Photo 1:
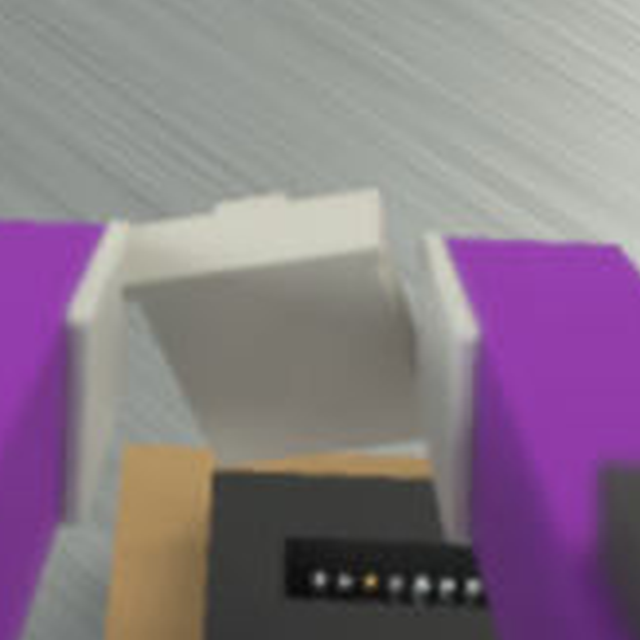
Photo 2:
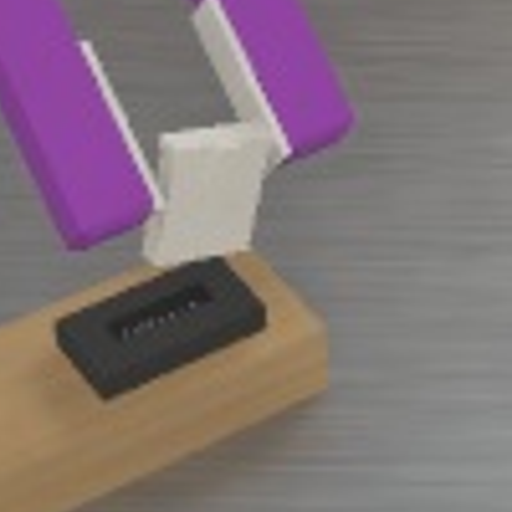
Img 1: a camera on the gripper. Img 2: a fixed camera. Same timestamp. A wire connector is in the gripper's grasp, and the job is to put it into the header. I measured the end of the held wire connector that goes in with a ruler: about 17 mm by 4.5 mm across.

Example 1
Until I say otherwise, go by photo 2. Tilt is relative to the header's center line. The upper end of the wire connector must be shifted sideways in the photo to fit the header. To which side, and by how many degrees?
Left, 15.4°
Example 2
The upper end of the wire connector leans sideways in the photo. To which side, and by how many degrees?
Right, 15.4°
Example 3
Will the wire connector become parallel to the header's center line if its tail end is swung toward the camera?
Yes
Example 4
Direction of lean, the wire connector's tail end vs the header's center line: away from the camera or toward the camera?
Away
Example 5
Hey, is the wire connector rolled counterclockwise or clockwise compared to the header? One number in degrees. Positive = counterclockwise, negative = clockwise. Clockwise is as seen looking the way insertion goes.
0.0
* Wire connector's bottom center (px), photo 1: [330, 428]
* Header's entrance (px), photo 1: [397, 572]
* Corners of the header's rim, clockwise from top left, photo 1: [284, 536], [509, 546], [514, 609], [282, 599]
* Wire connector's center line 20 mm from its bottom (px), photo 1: [258, 264]
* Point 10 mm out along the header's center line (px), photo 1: [405, 500]
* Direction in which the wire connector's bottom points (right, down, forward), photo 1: [0.28, 0.75, 0.60]
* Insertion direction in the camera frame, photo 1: [-0.01, 0.77, 0.64]
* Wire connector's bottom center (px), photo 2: [194, 252]
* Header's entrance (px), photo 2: [159, 311]
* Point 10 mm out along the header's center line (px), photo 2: [153, 266]
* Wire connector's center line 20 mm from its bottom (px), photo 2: [215, 150]
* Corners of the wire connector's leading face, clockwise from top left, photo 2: [141, 253], [234, 237], [247, 251], [154, 268]
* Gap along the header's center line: 13 mm
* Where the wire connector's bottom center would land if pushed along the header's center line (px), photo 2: [202, 310]
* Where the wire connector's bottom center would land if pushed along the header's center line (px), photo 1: [323, 522]
